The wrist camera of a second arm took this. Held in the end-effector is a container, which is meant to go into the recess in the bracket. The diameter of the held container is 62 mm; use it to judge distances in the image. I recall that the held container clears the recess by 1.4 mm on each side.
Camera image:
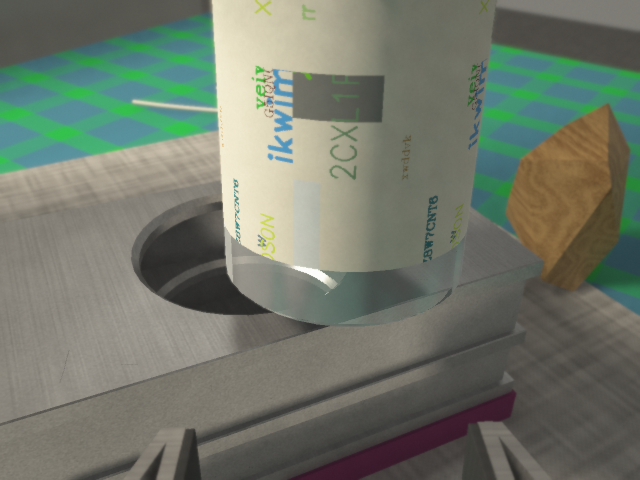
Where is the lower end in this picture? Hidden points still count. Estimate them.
(343, 265)

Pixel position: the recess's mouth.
(246, 244)

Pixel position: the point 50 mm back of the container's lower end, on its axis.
(350, 78)

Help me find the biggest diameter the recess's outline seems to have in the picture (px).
214 px

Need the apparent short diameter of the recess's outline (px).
116 px

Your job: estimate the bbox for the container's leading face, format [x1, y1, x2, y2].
[234, 220, 452, 326]

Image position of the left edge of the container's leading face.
(234, 266)

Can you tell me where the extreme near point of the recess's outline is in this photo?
(239, 310)

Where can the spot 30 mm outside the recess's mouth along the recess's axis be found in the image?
(243, 155)

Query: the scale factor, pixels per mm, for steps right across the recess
3.3

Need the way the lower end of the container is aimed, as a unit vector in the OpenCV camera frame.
[-0.02, 0.89, 0.45]

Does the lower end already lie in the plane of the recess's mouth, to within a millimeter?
No

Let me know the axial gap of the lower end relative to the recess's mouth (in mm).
10 mm

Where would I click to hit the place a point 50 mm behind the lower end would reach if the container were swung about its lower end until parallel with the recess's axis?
(352, 85)

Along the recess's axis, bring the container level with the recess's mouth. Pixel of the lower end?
(341, 294)

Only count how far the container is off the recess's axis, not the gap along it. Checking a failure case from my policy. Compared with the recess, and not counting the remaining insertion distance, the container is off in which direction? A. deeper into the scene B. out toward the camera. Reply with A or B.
B

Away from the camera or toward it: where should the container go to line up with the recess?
Away from it

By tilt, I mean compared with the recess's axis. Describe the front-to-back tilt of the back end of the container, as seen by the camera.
Leaning away from the camera

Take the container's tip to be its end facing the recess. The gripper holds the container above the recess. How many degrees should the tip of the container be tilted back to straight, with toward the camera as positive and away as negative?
-6°
